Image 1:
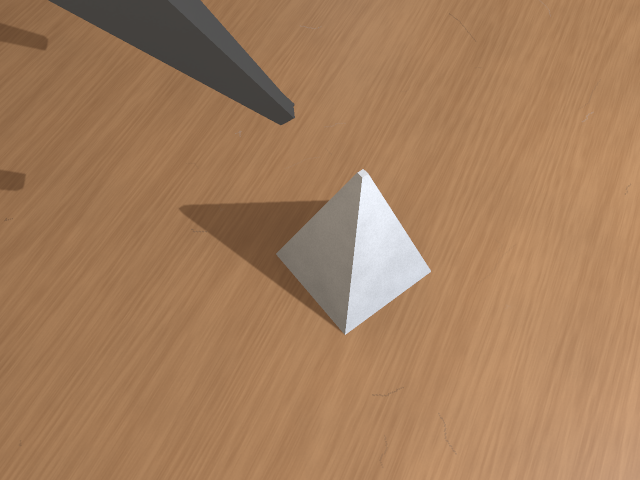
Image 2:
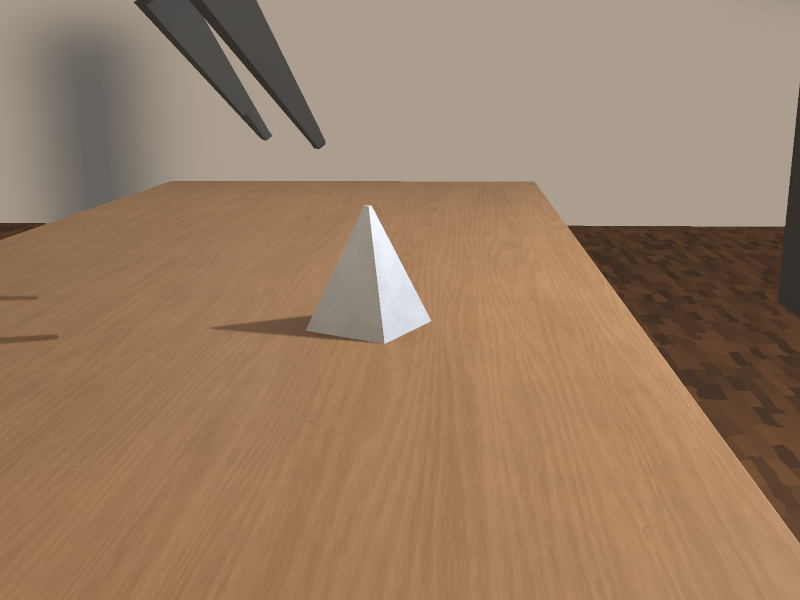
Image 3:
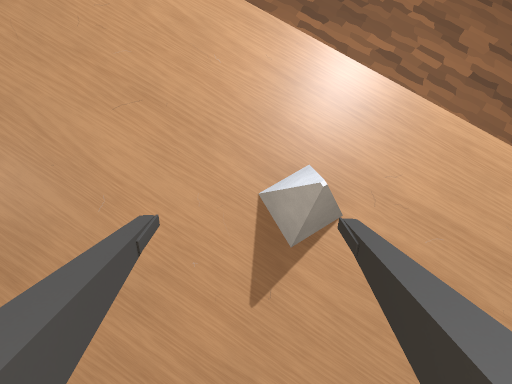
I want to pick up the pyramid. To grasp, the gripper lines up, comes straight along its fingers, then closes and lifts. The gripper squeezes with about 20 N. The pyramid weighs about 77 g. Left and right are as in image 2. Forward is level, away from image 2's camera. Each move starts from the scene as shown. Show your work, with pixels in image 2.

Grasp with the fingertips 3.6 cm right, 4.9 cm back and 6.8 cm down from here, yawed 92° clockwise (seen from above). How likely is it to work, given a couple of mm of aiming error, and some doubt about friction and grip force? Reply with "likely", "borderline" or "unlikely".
Open fingertips: [279, 271] and [410, 258]
Their height above the table: 4.3 cm
Way in: clear.
The fingers overlap it by 3.4 cm from their tips.
They meet a corner or a slope.
That's too steep for friction to hold.
Answer: unlikely

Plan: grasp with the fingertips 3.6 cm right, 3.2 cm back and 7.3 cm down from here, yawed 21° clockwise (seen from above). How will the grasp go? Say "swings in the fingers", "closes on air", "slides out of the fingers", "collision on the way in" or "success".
Open fingertips: [345, 254] and [355, 282]
Their height above the table: 3.8 cm
Way in: clear.
The fingers overlap it by 1.0 cm from their tips.
They meet a corner or a slope.
That's too steep for friction to hold.
Answer: slides out of the fingers

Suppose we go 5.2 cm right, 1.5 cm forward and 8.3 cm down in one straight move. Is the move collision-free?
Path of the gripper's tip: [292, 141] to [378, 266]
Height above the table: 11.1 cm to 2.9 cm
After 4.6 cm, a finger hits the pyramid at [365, 207].
Answer: No

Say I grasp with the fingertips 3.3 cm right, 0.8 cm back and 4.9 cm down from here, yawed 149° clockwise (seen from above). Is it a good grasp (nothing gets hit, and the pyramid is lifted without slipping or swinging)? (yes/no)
Open fingertips: [293, 216] and [403, 225]
Their height above the table: 6.3 cm
Way in: clear.
Between the pads: nothing. They close 0.3 cm short of it.
Answer: no

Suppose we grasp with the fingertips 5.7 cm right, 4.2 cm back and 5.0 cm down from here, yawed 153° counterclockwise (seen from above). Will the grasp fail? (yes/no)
Open fingertips: [382, 220] and [382, 244]
Their height above the table: 6.2 cm
Way in: clear.
The fingers overlap it by 0.1 cm from their tips.
They only catch its edge, so the first finger pushes it aside.
Answer: yes

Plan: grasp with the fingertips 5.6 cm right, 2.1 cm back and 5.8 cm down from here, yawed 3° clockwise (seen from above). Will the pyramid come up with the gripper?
Open fingertips: [355, 229] and [411, 250]
Their height above the table: 5.3 cm
Way in: clear.
The fingers overlap it by 2.4 cm from their tips.
They meet a corner or a slope.
That's too steep for friction to hold.
Answer: No
